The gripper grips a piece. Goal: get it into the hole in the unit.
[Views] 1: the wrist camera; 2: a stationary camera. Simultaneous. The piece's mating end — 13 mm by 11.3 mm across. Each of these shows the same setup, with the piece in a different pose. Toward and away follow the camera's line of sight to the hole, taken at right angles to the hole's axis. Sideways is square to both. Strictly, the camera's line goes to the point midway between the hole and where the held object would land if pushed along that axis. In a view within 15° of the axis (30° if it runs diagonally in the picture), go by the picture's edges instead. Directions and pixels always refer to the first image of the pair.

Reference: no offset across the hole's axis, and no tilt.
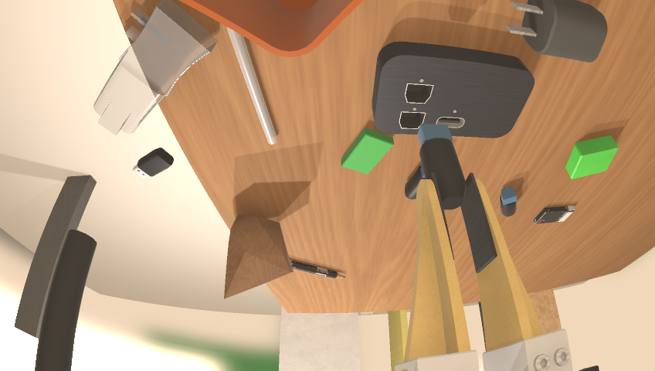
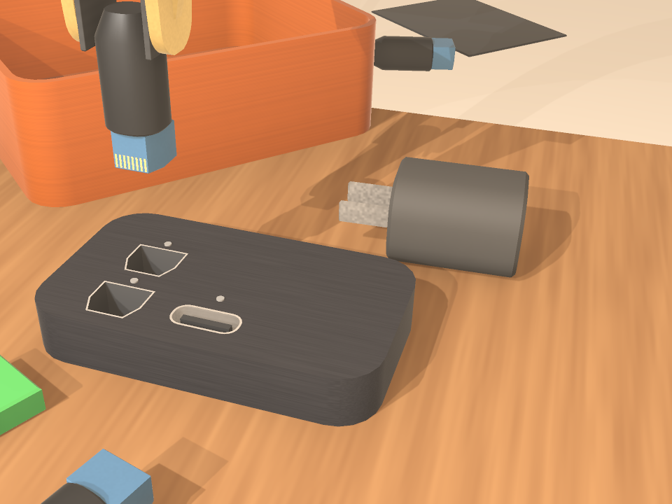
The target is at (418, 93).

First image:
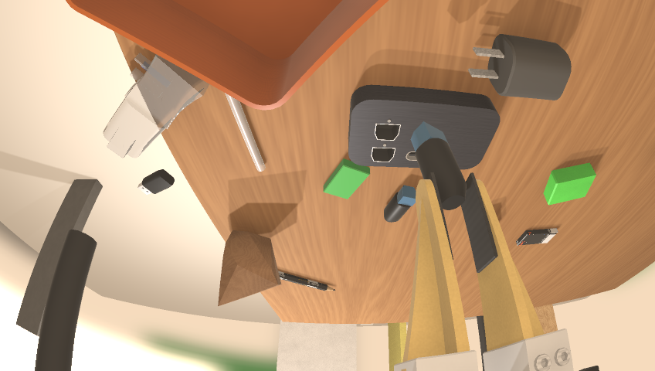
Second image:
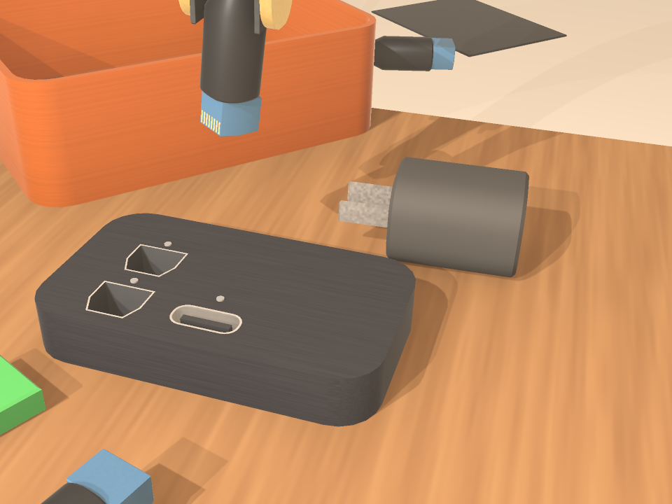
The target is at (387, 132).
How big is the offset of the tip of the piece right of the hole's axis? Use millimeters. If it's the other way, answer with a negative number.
19.1

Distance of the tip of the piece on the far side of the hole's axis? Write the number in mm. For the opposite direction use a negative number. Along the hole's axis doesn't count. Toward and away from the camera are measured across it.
-21.5

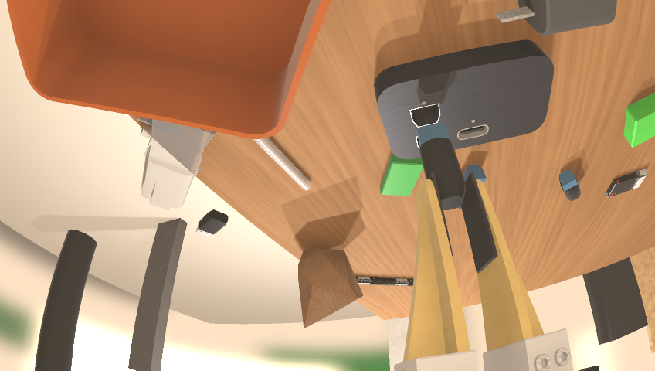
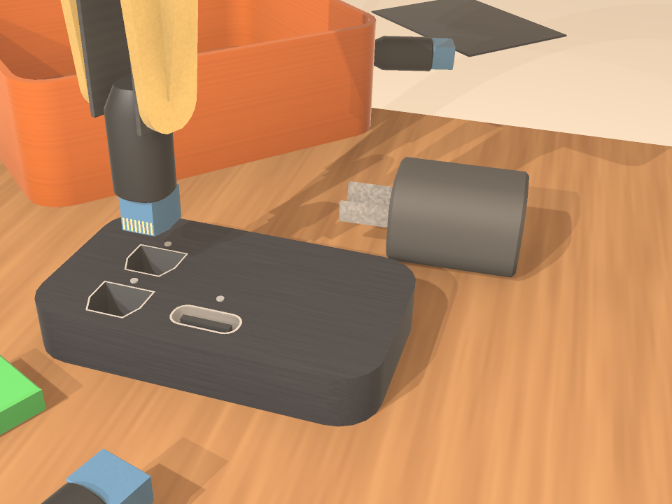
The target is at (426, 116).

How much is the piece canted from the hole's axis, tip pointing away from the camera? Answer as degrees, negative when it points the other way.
0

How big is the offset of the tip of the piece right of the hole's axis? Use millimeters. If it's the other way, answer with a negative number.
-0.1
